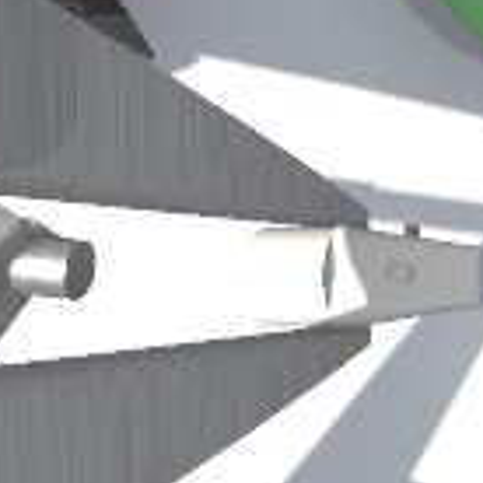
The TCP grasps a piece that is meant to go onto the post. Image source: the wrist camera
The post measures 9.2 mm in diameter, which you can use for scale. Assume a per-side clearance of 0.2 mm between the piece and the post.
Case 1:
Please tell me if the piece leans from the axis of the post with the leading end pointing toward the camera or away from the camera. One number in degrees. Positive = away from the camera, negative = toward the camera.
14
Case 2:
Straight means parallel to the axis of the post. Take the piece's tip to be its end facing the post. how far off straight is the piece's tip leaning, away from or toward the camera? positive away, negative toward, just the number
+14°
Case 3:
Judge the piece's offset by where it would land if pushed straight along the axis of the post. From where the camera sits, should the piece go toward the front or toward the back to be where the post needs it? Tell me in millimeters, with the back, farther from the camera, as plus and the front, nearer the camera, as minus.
+3 mm
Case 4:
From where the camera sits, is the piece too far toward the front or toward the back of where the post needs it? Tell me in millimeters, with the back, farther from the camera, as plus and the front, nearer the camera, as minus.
-3 mm
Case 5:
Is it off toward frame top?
Yes
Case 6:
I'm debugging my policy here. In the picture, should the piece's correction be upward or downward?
Downward
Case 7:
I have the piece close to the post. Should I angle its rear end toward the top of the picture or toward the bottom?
Bottom
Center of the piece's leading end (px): (267, 277)
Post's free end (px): (80, 270)
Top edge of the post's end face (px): (86, 240)
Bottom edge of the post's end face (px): (75, 300)
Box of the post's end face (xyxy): [63, 240, 97, 300]
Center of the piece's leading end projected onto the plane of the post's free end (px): (74, 253)
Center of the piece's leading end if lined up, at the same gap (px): (270, 293)
